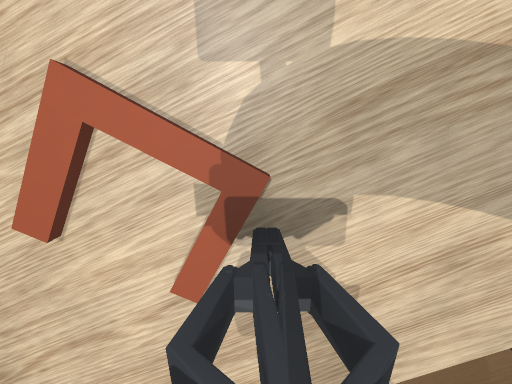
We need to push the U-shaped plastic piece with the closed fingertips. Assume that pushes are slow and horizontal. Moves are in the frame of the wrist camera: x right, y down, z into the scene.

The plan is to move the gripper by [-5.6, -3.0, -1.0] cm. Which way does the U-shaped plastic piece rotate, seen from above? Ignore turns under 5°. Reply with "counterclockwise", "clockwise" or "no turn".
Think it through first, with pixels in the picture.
The push goes from [266, 242] to [186, 202].
In the picture, it goes mostly left.
The center of mass is at [148, 185].
The push's line passes through the center of mass.
Pushing left, through the center of mass, slides it with almost no turn.
Answer: no turn
